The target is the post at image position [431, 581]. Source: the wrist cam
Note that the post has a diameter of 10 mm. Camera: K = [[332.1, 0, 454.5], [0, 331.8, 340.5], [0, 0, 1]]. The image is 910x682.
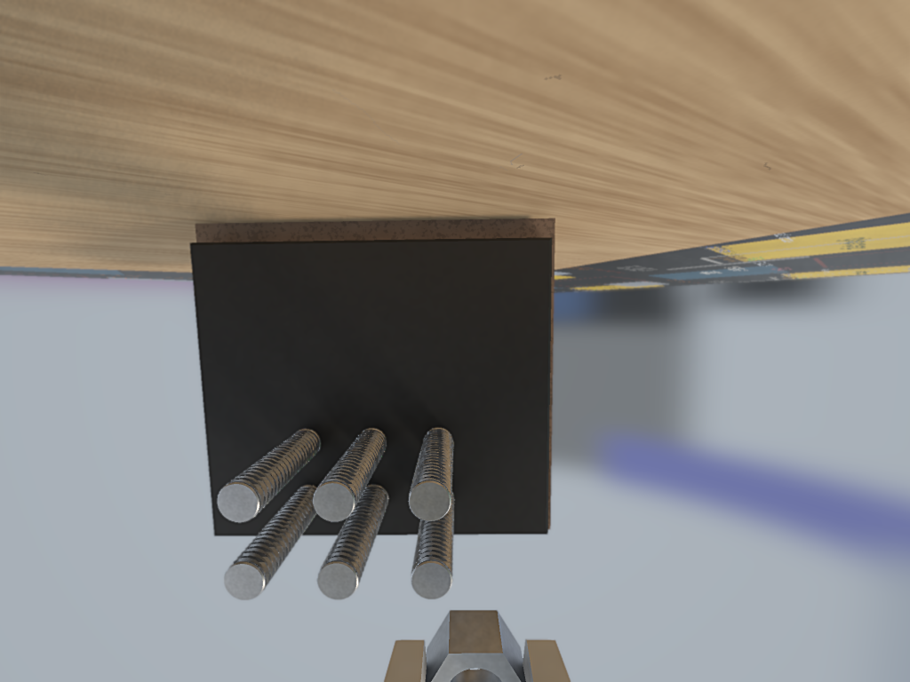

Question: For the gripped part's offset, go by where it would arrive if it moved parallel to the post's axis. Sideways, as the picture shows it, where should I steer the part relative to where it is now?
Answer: Further left
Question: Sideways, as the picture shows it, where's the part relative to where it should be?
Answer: Too far right
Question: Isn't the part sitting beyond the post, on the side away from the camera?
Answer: Yes
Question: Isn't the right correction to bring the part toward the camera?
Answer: Yes
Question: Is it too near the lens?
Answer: No
